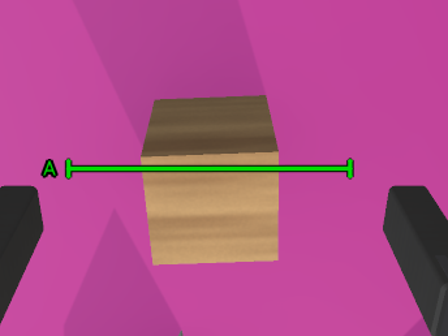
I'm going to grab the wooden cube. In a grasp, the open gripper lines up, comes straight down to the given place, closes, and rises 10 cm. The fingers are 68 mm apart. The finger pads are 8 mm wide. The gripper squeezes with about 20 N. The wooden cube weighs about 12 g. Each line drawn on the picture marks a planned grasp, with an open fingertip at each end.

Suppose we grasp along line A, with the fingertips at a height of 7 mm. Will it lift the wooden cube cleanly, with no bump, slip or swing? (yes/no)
yes
